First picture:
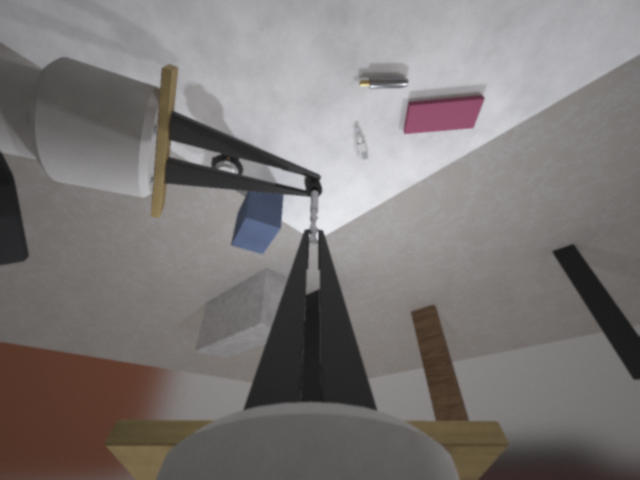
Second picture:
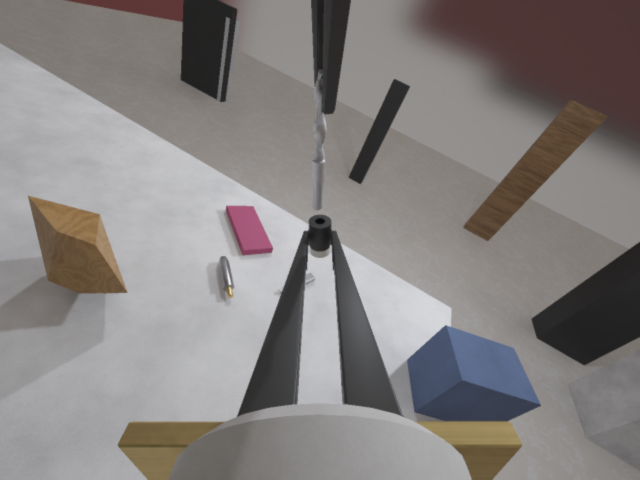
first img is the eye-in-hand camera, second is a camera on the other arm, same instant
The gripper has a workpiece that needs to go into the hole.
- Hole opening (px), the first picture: [314, 190]
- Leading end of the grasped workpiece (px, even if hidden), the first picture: [314, 193]
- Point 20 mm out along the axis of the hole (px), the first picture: [317, 201]
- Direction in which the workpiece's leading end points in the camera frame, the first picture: [-0.01, -0.55, 0.84]
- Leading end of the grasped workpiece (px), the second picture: [317, 207]
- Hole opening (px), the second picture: [320, 221]
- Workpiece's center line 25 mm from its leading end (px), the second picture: [318, 169]
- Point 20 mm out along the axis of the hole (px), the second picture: [320, 191]
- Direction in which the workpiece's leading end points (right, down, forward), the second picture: [-0.03, 0.67, 0.74]
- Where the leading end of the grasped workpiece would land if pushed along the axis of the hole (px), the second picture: [317, 223]
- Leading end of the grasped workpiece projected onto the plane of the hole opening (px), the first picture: [313, 188]

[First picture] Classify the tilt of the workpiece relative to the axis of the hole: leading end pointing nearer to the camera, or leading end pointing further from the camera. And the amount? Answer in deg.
2° further

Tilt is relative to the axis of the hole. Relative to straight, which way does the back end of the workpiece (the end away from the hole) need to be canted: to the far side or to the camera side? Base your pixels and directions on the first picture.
Far side

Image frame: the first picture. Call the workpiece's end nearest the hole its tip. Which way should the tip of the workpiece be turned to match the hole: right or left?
Left

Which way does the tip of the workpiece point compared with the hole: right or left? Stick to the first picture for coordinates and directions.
Right

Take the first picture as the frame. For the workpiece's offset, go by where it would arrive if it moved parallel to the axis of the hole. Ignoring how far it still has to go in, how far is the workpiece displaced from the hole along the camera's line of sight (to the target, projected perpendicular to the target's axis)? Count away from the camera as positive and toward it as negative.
-2 mm

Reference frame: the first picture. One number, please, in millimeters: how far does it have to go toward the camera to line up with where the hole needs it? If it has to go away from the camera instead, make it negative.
-2 mm

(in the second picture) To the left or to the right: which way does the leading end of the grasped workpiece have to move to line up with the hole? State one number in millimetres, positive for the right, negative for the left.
+2
